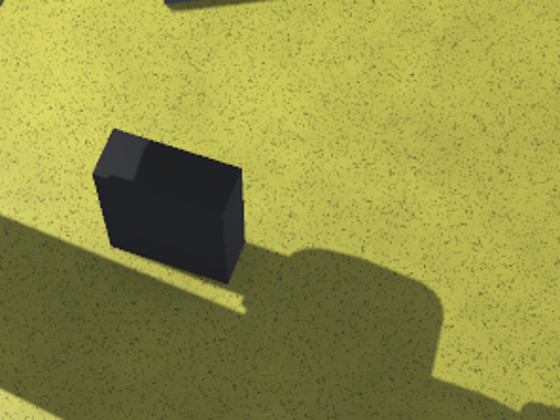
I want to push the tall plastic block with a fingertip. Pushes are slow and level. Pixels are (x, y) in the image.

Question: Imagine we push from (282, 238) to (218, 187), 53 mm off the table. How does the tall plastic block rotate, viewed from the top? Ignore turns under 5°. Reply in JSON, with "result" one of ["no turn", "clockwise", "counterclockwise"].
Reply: {"result": "counterclockwise"}
